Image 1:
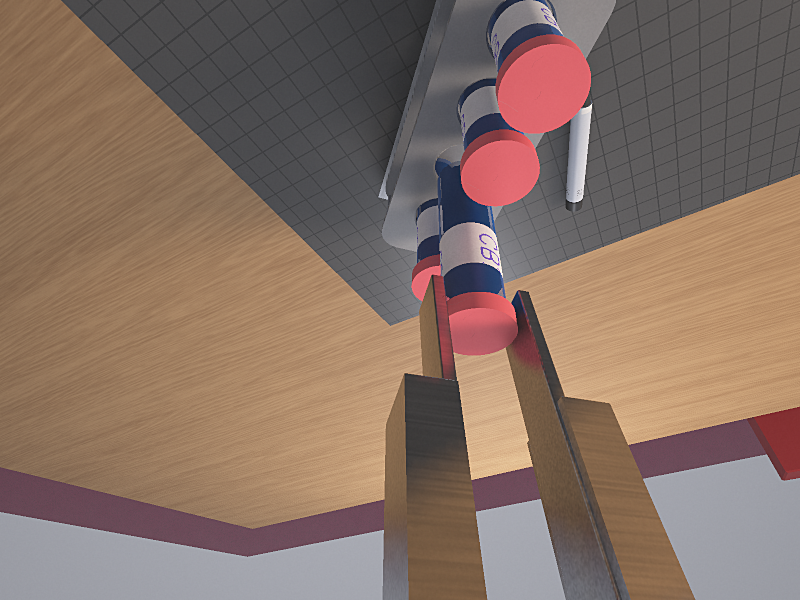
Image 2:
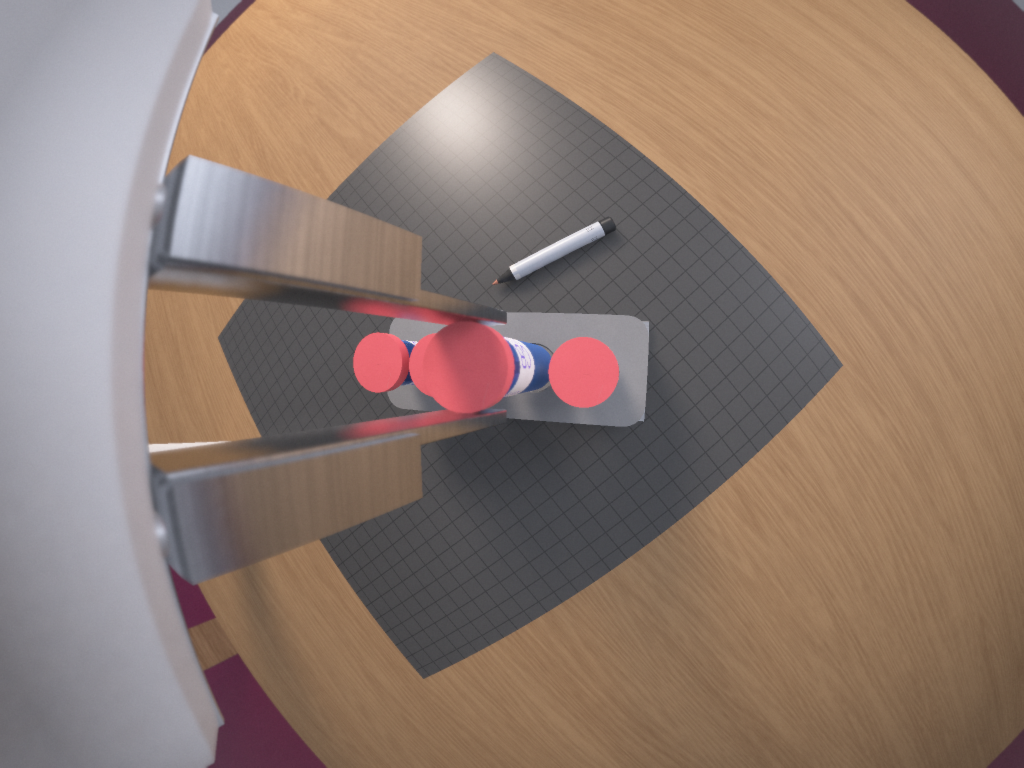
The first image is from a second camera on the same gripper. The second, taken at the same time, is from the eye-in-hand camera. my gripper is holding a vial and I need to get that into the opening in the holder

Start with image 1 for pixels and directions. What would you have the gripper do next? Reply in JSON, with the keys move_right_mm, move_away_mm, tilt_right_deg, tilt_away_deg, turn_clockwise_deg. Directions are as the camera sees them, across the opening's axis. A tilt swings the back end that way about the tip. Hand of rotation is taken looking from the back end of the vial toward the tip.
{"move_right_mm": -0.1, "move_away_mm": -0.9, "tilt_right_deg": 0, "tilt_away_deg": 0, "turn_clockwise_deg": 0}
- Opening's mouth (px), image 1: (460, 168)
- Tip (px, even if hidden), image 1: (461, 180)
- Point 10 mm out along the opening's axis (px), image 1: (461, 181)
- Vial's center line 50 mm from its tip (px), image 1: (469, 256)
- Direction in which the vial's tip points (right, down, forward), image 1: [0.03, -0.76, 0.65]
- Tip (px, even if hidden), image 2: (530, 367)
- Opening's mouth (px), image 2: (533, 368)
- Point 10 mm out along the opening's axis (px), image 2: (528, 368)
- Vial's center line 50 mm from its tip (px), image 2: (500, 367)
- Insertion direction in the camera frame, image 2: [0.27, -0.04, 0.96]
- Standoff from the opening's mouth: 8.3 mm
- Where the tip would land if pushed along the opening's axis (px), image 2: (534, 367)
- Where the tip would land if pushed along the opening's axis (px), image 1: (460, 170)
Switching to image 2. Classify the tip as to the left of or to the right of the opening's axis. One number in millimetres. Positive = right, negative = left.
0.8
